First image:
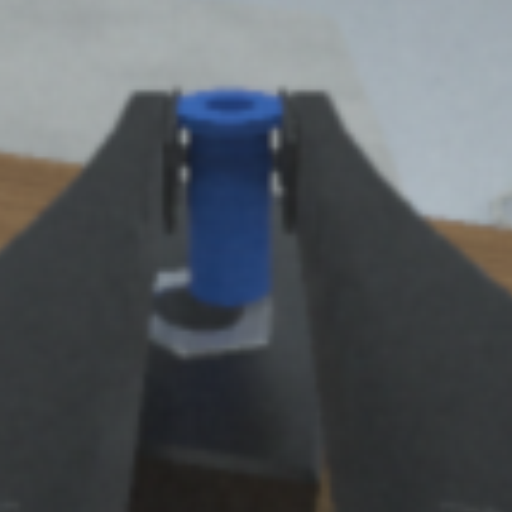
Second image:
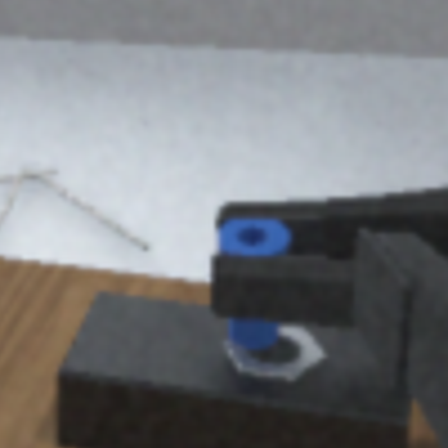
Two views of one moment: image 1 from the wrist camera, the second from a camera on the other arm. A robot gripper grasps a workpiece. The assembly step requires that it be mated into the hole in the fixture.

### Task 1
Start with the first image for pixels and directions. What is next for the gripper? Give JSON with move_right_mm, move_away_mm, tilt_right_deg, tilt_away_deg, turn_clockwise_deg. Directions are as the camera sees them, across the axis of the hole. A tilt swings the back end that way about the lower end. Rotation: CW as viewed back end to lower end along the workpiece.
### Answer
{"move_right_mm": -4.0, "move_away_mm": -4.8, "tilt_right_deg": 7, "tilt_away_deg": -4, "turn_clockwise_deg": 0}
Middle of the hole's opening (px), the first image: [197, 306]
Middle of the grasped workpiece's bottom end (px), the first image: [229, 287]
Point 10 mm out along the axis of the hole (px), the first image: [205, 239]
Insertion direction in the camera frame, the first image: [-0.12, 0.93, 0.36]
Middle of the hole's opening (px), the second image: [274, 348]
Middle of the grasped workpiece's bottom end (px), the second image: [253, 332]
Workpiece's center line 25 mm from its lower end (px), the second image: [252, 239]
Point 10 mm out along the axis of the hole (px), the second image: [277, 308]
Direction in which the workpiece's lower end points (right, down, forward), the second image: [0.09, 0.81, 0.58]
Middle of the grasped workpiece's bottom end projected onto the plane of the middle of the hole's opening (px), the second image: [253, 336]
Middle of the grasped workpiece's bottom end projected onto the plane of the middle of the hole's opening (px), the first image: [228, 293]
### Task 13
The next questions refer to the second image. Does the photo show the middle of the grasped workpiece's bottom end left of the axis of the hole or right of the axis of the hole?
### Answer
Left
